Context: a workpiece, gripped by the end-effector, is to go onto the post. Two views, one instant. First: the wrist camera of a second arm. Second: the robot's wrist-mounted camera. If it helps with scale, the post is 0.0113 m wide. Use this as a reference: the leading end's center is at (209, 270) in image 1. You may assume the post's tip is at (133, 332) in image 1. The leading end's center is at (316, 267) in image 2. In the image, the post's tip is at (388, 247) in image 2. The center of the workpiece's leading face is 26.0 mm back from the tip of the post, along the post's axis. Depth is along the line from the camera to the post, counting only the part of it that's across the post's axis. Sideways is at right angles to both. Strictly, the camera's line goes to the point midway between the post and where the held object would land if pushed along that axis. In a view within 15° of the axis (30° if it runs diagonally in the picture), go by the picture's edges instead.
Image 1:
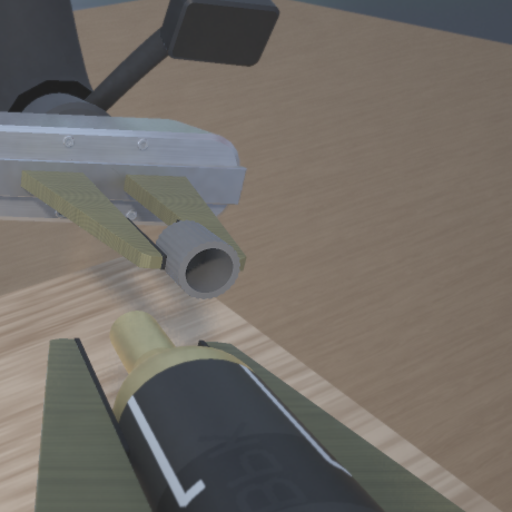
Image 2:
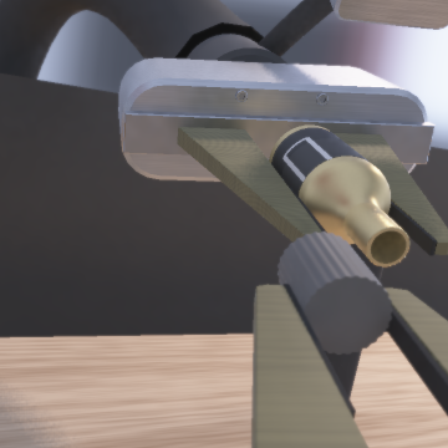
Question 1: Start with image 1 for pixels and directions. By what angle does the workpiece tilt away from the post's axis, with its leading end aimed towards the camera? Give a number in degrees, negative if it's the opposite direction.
1
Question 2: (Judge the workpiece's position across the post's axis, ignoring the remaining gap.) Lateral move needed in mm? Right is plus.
-23.5 mm
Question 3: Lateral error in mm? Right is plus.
23.5 mm
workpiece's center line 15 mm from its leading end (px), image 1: (188, 252)
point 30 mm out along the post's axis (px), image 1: (101, 283)
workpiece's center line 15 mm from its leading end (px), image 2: (338, 302)
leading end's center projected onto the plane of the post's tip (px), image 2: (285, 222)
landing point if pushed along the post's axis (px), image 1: (255, 311)
